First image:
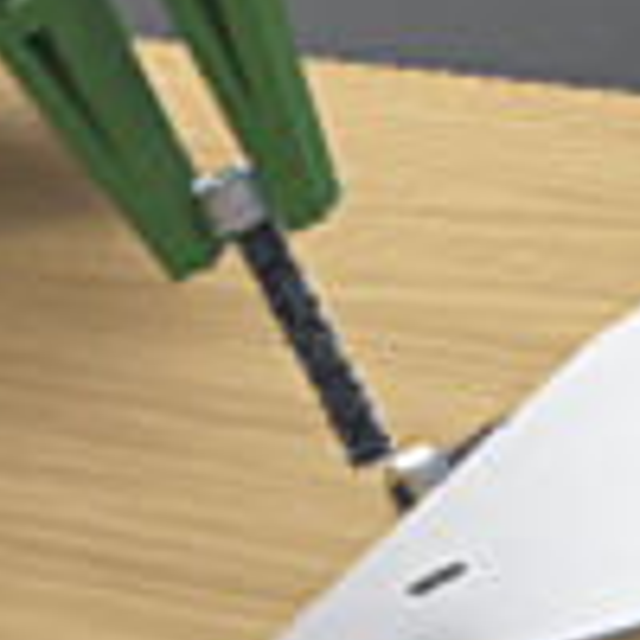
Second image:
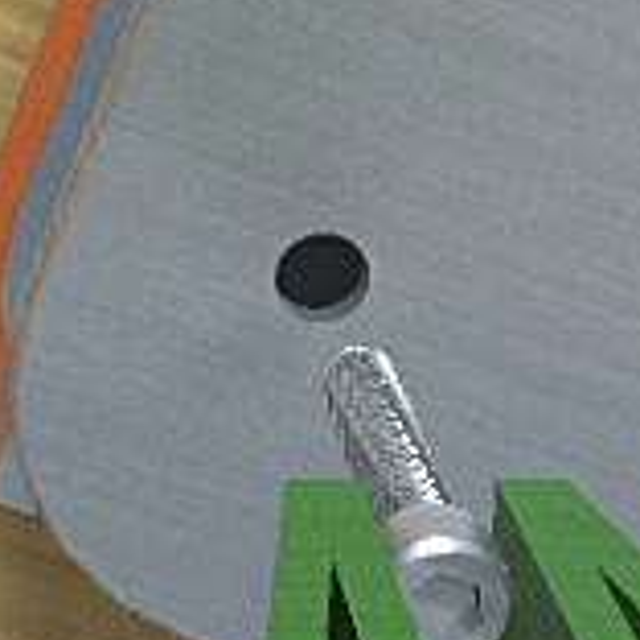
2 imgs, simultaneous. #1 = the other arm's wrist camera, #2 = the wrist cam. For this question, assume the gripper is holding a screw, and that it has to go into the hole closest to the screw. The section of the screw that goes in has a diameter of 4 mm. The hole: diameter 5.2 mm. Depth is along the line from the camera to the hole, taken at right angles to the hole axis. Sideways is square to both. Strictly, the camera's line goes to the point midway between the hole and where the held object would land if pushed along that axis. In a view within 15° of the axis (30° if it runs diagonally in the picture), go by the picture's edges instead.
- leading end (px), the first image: (374, 460)
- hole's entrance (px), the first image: (436, 579)
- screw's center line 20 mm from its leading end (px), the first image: (254, 228)
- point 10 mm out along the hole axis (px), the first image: (378, 467)
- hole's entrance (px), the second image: (322, 278)
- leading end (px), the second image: (359, 381)
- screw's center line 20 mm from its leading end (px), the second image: (427, 559)
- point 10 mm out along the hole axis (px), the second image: (349, 349)
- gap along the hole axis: 10.9 mm
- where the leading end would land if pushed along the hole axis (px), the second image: (329, 301)
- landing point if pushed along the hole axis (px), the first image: (438, 583)
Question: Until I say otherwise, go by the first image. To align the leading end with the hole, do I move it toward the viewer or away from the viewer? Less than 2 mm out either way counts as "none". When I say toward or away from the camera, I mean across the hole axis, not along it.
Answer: none
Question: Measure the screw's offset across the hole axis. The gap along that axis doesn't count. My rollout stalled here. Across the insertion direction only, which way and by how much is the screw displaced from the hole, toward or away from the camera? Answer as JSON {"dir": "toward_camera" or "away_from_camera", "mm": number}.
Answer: {"dir": "toward_camera", "mm": 1.4}
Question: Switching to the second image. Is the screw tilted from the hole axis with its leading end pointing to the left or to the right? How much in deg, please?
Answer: 0°
